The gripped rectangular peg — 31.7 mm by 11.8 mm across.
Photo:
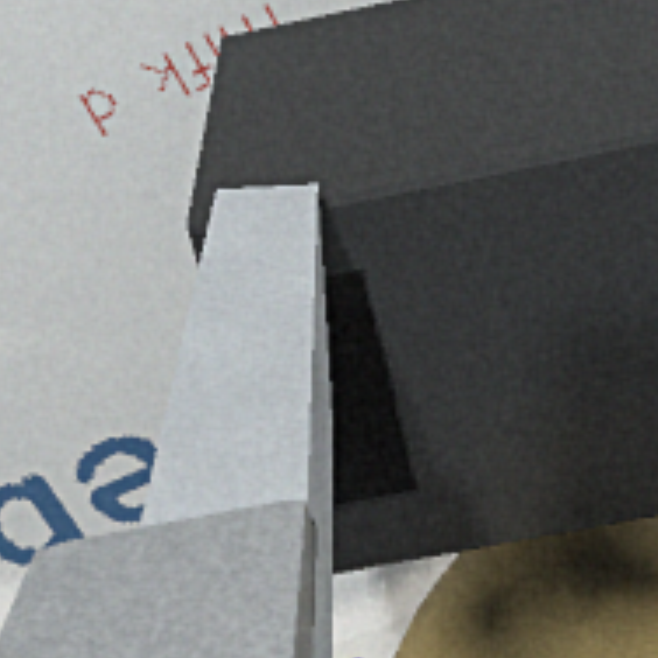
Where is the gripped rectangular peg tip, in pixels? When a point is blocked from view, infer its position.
[276, 315]
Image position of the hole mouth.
[340, 395]
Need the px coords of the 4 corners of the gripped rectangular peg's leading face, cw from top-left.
[216, 189], [317, 184], [333, 435], [235, 440]
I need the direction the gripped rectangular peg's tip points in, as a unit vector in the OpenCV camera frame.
[0.00, -0.27, 0.96]
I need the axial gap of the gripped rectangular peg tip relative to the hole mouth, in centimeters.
0.31 cm
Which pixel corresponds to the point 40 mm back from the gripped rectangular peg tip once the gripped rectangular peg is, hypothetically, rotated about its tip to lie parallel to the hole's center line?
[261, 518]
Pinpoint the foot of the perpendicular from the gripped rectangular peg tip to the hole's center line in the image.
[340, 408]
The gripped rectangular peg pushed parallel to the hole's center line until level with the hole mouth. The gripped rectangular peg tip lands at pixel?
[277, 302]
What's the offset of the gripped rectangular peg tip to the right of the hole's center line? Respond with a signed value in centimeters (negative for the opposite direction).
-0.82
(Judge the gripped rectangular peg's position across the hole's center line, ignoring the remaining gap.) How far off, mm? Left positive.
8.2 mm
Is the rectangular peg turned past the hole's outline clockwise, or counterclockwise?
clockwise
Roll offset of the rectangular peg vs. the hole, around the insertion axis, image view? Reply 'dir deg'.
cw 10
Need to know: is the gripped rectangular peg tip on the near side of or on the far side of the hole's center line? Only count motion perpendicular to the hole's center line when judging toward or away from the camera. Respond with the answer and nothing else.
near side
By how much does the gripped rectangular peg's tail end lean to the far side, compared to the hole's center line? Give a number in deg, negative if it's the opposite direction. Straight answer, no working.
-9
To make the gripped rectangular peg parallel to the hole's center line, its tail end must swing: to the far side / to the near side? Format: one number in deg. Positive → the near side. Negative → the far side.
-9
